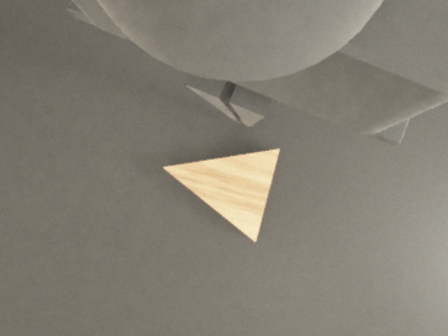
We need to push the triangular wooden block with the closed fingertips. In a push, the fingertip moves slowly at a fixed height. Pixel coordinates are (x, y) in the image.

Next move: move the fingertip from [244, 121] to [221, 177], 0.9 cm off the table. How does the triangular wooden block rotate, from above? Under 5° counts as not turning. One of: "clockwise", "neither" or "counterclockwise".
counterclockwise
